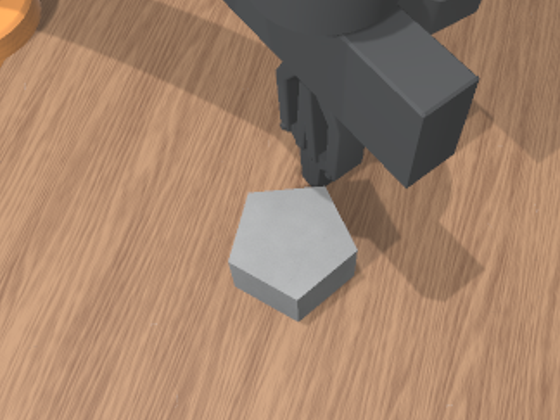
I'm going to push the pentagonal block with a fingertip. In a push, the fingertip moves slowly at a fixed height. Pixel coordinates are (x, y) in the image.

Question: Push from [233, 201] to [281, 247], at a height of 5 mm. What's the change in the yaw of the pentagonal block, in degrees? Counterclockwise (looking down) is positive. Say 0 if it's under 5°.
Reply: 0
